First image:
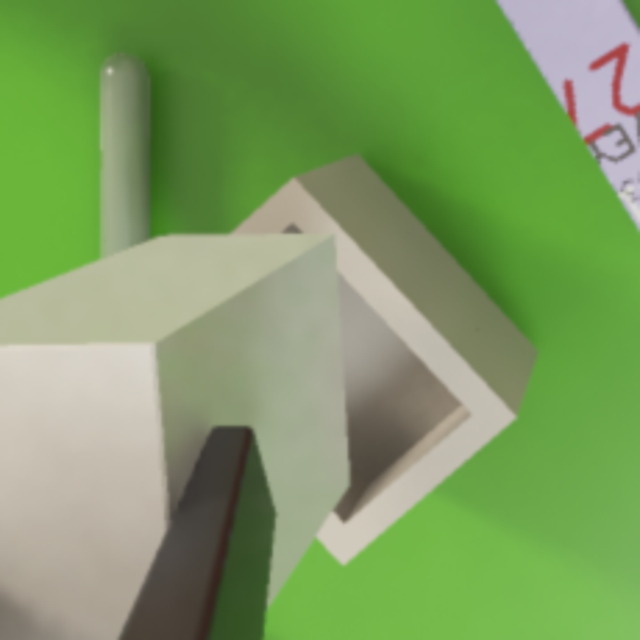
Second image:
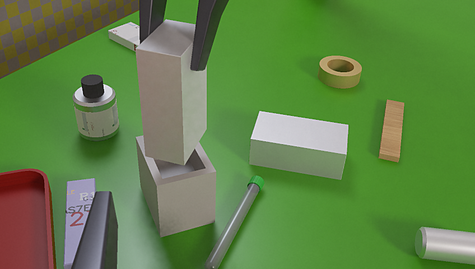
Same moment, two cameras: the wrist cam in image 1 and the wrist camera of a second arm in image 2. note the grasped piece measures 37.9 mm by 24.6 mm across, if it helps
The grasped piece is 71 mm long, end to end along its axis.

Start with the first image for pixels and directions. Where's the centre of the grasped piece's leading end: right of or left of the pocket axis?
left
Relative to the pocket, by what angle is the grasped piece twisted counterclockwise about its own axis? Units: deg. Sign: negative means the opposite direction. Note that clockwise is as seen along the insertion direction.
-40
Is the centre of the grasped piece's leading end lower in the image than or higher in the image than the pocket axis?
higher
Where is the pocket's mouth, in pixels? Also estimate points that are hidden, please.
(319, 376)
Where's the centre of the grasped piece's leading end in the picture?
(258, 362)
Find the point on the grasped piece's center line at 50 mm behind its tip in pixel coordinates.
(124, 472)
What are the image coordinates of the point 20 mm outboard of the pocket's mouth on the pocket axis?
(284, 411)
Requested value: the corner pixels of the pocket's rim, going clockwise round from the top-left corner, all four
(162, 338), (292, 222), (472, 414), (344, 524)
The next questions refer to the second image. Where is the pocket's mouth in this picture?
(174, 153)
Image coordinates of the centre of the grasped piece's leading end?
(177, 142)
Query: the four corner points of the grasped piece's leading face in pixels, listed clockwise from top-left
(170, 121), (206, 129), (184, 165), (145, 156)
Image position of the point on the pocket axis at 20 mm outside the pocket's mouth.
(173, 128)
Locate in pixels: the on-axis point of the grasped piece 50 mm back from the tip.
(174, 71)
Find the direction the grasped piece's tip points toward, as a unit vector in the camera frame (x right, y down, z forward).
[-0.04, 0.80, 0.60]
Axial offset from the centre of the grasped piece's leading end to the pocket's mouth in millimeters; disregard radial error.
14.7 mm
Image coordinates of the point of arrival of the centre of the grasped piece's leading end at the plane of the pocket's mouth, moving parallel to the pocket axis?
(177, 160)
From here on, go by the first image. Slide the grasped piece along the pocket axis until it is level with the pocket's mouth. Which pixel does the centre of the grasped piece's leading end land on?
(285, 339)
